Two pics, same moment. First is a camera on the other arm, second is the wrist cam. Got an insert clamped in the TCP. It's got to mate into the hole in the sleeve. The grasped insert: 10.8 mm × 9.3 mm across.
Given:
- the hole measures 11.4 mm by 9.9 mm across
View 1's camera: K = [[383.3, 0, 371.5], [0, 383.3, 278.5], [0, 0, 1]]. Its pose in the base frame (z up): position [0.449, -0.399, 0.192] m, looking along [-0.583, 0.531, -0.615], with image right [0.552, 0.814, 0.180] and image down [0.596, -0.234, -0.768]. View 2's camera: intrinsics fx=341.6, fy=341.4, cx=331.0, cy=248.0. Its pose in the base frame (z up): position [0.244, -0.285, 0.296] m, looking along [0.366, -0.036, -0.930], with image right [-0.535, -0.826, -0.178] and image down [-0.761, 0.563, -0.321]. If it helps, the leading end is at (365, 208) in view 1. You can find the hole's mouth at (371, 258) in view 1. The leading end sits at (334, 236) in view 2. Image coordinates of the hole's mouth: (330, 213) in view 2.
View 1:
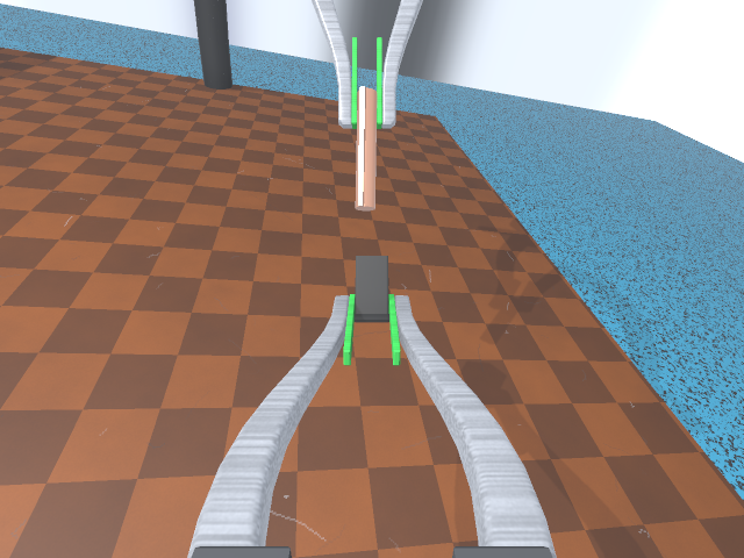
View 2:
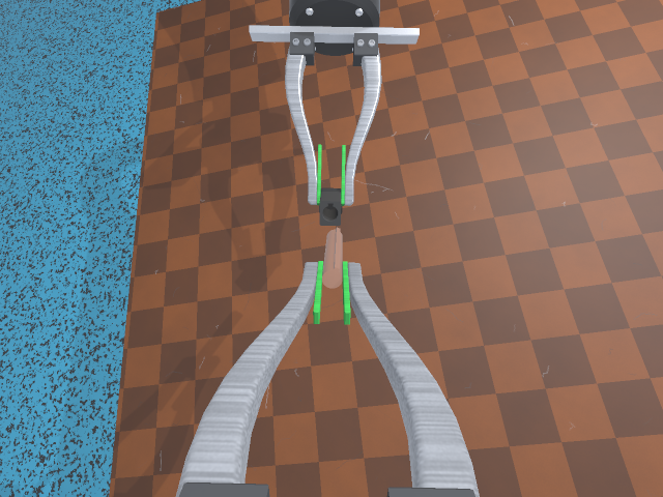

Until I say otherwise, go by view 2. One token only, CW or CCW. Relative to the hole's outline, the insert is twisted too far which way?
CW
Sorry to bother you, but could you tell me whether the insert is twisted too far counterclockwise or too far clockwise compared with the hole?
Clockwise
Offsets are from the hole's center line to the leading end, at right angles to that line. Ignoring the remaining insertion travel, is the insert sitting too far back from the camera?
Yes.
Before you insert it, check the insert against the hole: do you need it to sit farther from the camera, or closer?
Closer
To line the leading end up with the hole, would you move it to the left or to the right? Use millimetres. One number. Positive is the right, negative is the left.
-3
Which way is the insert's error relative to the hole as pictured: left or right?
Right
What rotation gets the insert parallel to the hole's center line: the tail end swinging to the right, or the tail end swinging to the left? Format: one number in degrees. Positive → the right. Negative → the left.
+1
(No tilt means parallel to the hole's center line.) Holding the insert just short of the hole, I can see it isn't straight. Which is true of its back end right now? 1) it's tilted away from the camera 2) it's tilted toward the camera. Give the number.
2
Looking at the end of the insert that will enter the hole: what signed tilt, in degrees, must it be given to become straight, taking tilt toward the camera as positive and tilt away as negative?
2°
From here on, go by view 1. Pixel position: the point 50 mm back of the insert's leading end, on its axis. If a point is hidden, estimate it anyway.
(367, 104)
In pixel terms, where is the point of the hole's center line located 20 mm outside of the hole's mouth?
(371, 214)
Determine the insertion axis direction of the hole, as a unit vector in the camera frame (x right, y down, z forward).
[0.00, 1.00, -0.09]
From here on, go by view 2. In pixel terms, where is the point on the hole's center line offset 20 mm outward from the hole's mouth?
(329, 224)
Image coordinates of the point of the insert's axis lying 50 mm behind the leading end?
(332, 274)
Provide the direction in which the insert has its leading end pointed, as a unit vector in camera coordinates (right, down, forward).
[0.03, -0.38, 0.92]
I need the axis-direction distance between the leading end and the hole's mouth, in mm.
24 mm
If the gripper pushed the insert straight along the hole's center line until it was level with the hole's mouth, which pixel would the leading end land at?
(334, 222)
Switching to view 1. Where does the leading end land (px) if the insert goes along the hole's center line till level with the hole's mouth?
(365, 260)
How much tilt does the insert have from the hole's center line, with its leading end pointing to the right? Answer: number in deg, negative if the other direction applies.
-1
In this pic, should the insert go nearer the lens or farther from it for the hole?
Nearer
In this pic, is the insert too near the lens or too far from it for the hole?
Too far
